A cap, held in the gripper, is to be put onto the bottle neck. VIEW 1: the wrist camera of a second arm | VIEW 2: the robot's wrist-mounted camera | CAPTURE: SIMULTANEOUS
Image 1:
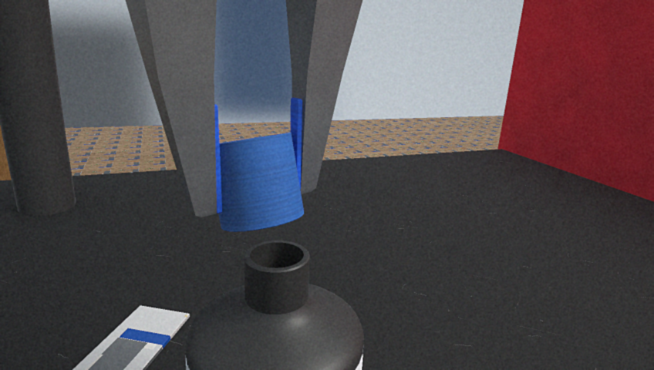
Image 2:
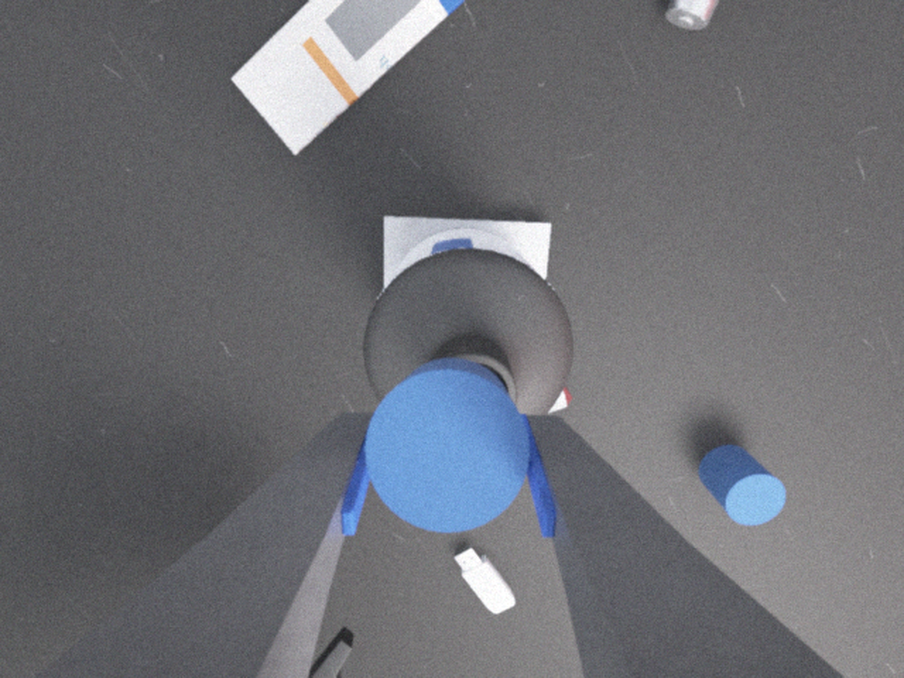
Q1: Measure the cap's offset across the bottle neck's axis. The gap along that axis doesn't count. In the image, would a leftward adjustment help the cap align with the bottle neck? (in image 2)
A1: No
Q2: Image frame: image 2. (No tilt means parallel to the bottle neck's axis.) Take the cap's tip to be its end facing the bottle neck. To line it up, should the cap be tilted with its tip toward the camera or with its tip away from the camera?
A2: Tilt it 15° with its tip toward the camera.
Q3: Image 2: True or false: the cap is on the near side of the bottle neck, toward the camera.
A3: True
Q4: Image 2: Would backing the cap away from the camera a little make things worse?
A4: No
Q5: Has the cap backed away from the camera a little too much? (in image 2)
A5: No
